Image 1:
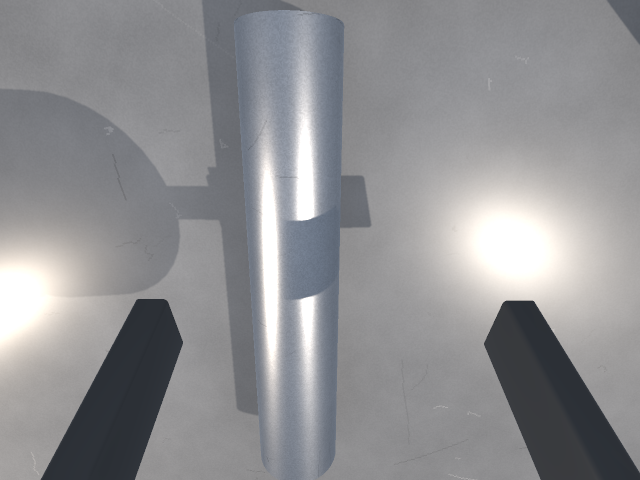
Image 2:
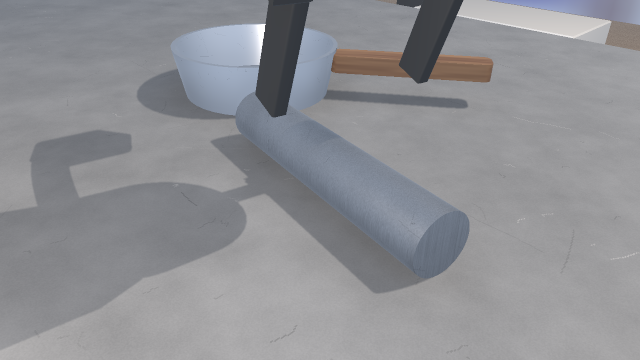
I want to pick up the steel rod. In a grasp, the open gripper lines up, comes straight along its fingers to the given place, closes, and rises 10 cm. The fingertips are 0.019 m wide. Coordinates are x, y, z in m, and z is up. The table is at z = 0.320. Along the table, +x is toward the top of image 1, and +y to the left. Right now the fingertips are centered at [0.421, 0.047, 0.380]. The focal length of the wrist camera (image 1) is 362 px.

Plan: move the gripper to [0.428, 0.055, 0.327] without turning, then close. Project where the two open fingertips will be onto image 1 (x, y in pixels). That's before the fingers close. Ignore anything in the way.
[203, 239] and [417, 239]

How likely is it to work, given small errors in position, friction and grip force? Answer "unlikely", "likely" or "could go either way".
likely
